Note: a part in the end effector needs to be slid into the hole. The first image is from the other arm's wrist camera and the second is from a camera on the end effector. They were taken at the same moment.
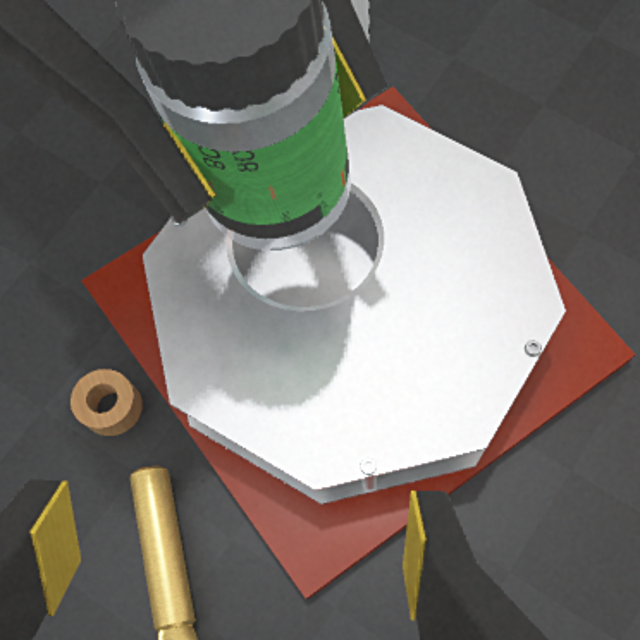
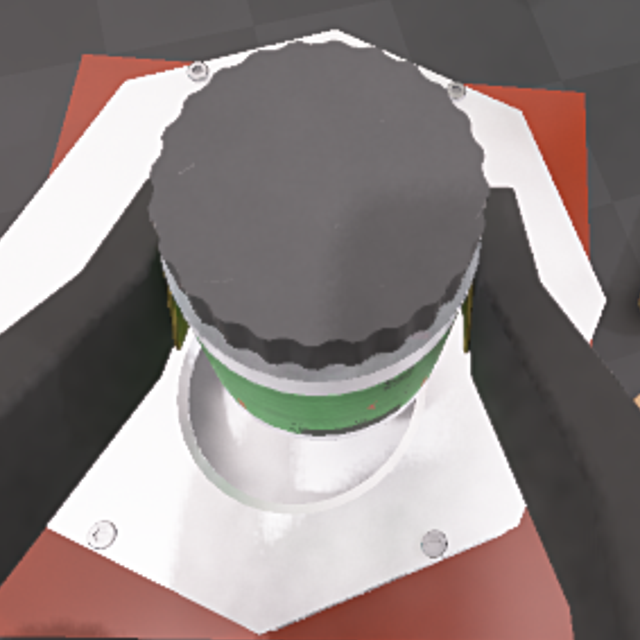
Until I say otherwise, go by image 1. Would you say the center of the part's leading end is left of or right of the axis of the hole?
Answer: Left

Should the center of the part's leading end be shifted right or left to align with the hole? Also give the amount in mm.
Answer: 5.1 mm right

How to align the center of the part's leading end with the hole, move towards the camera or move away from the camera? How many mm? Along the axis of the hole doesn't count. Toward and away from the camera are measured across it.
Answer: 5.7 mm away
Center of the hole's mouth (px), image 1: (305, 238)
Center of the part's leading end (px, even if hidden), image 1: (277, 188)
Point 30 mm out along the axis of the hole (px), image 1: (294, 181)
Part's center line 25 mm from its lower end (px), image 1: (258, 125)
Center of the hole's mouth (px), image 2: (304, 382)
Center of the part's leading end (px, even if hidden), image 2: (329, 324)
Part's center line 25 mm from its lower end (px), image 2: (328, 283)
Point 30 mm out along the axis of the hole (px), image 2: (291, 347)
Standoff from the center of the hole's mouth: 35.9 mm
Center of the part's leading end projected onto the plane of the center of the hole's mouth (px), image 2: (338, 370)
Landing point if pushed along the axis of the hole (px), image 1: (293, 256)
